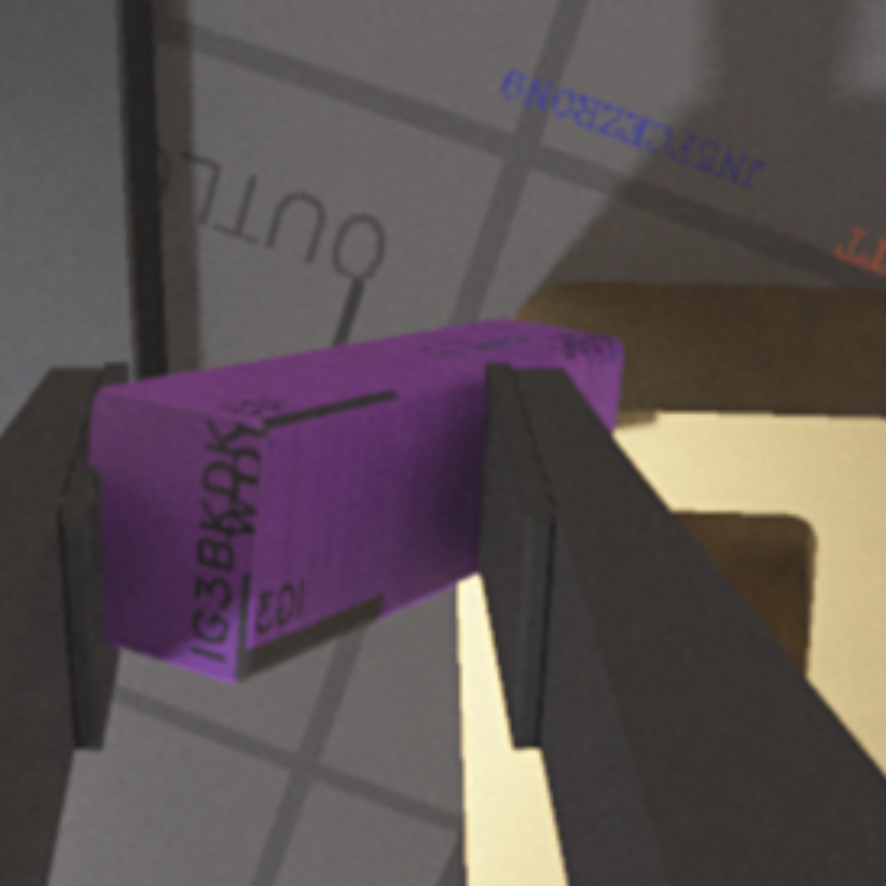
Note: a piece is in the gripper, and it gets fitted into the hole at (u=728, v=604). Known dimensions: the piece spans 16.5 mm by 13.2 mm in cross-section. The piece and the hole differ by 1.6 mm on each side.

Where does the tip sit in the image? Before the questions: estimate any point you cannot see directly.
(546, 419)
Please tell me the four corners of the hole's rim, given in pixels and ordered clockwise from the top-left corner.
(643, 508), (819, 514), (807, 696), (640, 689)
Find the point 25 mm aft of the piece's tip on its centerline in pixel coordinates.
(411, 460)
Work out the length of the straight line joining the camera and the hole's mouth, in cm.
16.6 cm
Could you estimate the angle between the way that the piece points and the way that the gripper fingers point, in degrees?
35
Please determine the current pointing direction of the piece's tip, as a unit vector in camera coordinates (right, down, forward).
[0.53, -0.14, 0.84]
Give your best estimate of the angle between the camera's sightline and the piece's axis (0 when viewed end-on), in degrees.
25
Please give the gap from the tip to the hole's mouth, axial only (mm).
5.3
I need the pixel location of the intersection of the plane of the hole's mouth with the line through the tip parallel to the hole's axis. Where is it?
(553, 396)
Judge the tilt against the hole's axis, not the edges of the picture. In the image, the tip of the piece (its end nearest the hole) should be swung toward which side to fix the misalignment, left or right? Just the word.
left
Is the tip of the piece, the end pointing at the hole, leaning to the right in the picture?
Yes
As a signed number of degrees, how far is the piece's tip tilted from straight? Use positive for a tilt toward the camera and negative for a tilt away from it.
-12°
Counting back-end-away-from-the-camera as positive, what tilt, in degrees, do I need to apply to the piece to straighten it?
12 degrees
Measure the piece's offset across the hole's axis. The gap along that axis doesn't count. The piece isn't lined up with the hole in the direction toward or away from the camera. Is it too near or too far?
Too near
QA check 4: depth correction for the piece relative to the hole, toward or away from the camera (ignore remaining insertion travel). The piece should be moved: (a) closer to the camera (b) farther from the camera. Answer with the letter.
b
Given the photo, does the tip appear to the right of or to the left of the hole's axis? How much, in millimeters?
19.0 mm left
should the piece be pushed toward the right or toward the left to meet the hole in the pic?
toward the right
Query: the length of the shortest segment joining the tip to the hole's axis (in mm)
26.5
